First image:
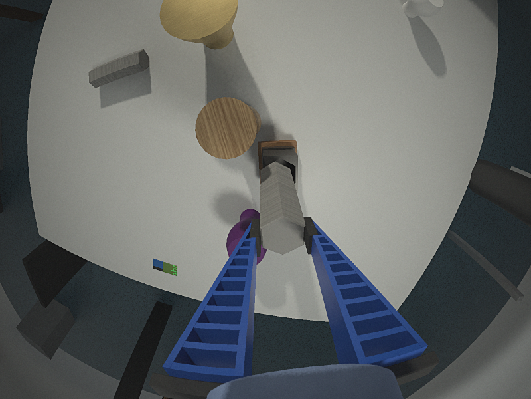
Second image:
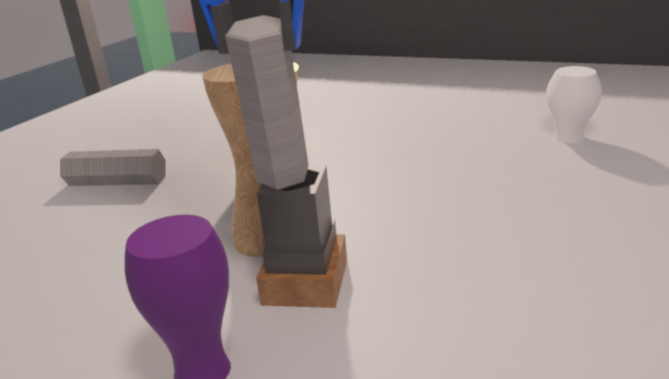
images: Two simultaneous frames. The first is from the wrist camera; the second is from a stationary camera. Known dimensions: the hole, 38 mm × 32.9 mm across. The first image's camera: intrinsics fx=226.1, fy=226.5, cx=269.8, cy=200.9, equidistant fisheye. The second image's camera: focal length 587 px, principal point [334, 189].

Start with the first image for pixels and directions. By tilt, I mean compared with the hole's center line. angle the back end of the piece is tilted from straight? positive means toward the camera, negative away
-10°

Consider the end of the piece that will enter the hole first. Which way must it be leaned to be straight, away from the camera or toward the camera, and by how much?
Away from the camera, 10°

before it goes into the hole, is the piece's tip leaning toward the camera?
yes

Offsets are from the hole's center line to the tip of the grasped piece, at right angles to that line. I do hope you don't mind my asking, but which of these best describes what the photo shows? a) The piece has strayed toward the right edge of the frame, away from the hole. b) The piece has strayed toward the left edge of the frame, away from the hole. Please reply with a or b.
b
